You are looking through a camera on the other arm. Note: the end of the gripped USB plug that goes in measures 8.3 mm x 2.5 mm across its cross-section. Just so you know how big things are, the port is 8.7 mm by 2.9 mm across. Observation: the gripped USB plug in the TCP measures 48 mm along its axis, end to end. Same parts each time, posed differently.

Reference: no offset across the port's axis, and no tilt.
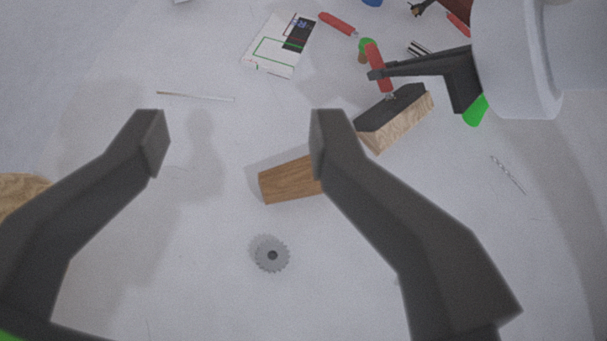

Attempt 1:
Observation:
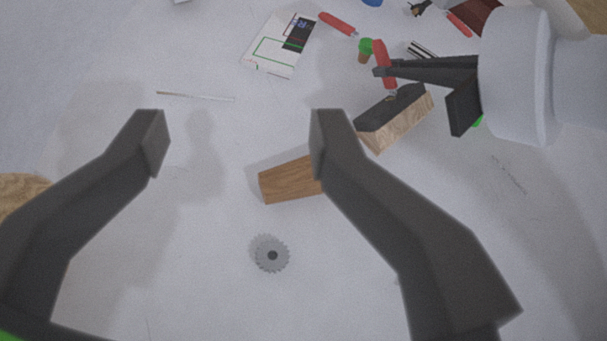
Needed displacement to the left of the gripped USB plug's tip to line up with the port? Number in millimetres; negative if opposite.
+3
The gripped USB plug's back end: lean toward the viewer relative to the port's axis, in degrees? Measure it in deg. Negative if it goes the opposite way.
+4.9
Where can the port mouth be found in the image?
[390, 98]
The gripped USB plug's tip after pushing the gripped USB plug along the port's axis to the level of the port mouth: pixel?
[394, 96]

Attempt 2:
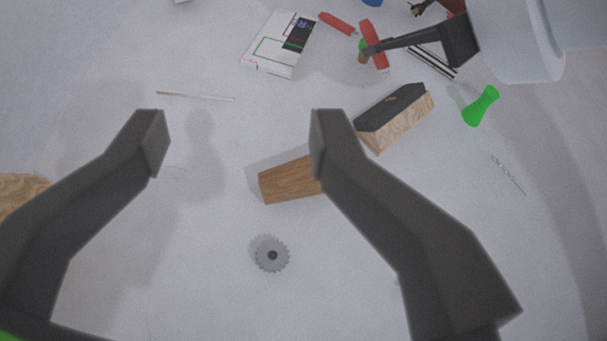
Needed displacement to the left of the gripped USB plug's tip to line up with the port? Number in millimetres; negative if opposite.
+4
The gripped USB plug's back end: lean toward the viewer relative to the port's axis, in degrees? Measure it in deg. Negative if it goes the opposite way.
-0.1
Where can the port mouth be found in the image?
[390, 98]
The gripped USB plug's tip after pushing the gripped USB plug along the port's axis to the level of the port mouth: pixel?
[395, 98]

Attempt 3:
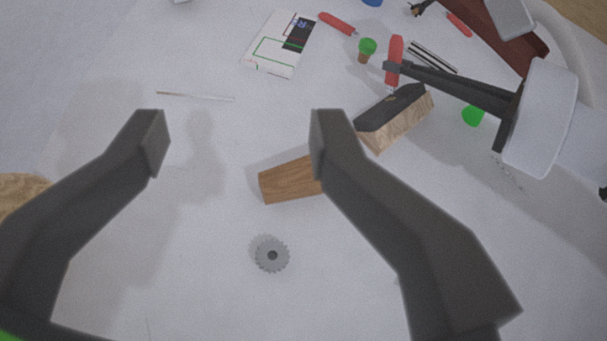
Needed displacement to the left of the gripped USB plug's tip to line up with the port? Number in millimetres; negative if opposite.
+1
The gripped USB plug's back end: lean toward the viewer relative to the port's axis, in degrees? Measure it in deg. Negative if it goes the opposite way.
+7.6
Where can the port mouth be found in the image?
[390, 98]
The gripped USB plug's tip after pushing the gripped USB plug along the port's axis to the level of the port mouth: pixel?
[391, 97]

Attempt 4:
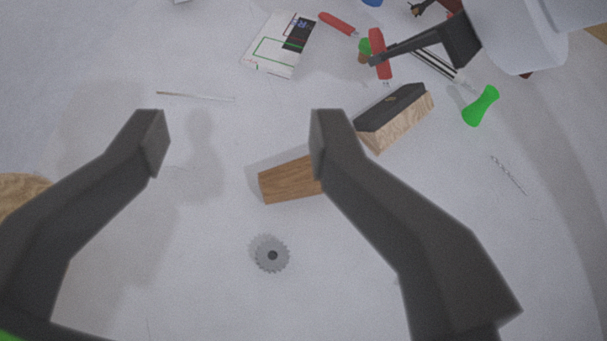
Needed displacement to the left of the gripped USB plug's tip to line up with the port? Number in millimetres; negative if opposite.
+1
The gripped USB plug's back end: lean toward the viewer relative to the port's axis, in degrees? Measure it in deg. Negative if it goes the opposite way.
+3.1
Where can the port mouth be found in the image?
[390, 98]
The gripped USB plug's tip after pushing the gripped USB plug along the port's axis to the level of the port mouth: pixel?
[391, 98]

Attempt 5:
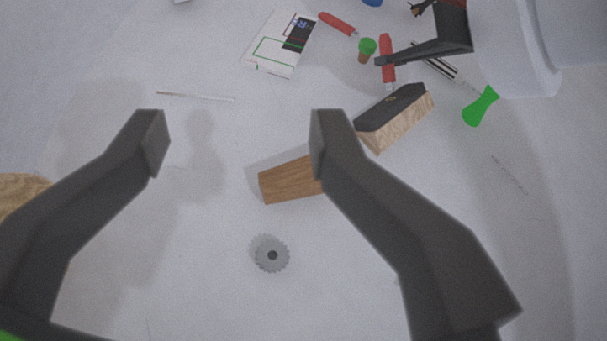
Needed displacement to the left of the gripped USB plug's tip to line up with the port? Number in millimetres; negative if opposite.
+2
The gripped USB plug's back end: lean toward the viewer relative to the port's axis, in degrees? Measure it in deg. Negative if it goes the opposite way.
-18.1
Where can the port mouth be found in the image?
[390, 98]
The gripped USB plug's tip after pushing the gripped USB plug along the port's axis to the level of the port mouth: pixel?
[392, 96]

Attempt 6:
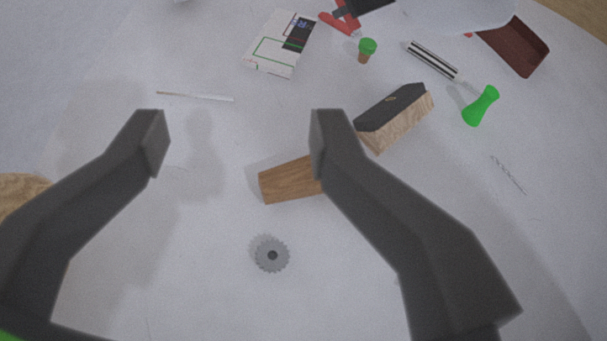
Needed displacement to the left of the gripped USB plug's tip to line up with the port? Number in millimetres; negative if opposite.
-4
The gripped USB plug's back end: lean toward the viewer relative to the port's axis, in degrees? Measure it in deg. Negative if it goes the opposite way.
+0.7
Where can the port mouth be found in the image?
[390, 98]
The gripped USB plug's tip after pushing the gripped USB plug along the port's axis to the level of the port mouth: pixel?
[384, 97]

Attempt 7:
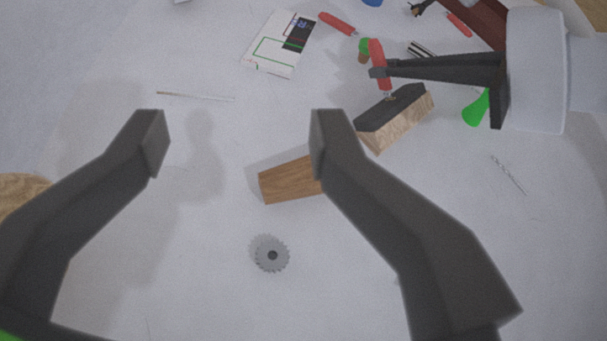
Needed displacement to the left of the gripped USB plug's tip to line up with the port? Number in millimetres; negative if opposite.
-1
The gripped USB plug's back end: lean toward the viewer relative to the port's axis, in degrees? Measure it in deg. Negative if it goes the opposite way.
+6.9
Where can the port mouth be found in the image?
[390, 98]
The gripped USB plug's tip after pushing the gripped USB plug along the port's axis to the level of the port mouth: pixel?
[389, 101]
